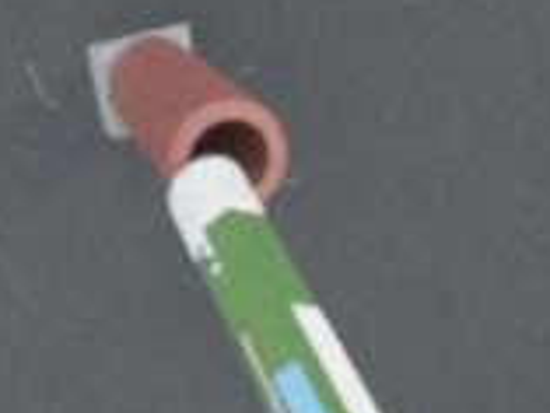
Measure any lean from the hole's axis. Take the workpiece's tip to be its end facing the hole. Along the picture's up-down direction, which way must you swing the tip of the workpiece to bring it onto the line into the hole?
Downward

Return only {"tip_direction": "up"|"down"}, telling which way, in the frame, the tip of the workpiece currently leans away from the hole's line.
{"tip_direction": "up"}

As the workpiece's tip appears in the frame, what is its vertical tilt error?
Tip tilted up

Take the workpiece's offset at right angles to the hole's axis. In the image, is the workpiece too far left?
Yes

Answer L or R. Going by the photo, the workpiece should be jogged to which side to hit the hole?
R

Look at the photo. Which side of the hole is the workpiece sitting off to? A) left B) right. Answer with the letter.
A

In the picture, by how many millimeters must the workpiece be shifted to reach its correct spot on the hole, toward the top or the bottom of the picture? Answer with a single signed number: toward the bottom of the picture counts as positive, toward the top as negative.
-3 mm

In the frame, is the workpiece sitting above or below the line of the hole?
Below

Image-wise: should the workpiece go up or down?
Up

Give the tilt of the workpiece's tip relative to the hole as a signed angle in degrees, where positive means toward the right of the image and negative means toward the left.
-6°

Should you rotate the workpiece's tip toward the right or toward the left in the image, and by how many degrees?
Toward the right, 6°

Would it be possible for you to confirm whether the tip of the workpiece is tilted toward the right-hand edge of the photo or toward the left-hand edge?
It is tilted toward the left-hand edge.
